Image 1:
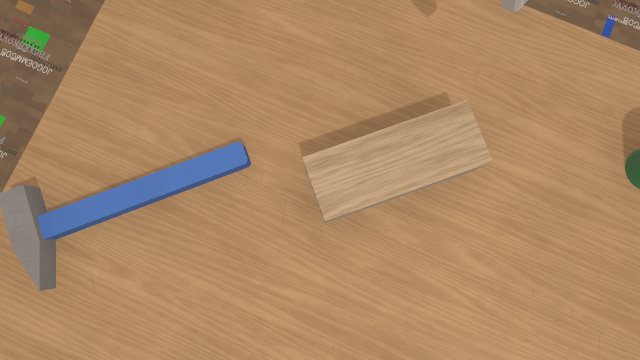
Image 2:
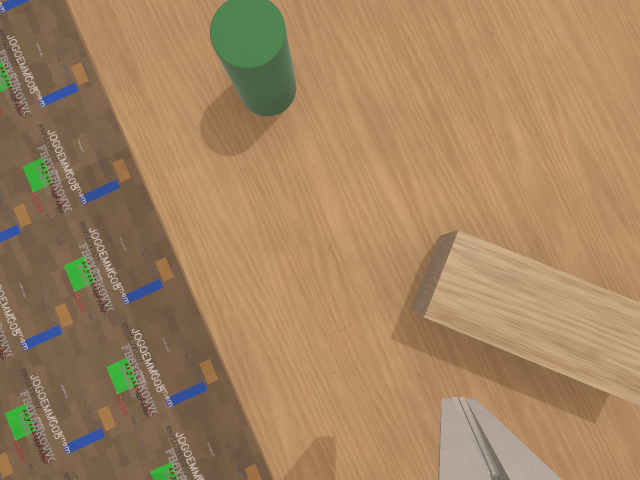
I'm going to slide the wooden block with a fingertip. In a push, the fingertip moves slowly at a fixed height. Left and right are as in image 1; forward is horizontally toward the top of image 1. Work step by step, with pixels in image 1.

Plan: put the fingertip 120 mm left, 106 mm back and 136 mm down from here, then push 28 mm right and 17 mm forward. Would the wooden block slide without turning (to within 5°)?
Center of mass: [392, 164]
Path: [296, 221] to [332, 200]
Looking along the push, its line passes 1 mm left of the center of mass.
That leaves almost no lever to turn it.
Answer: Yes.
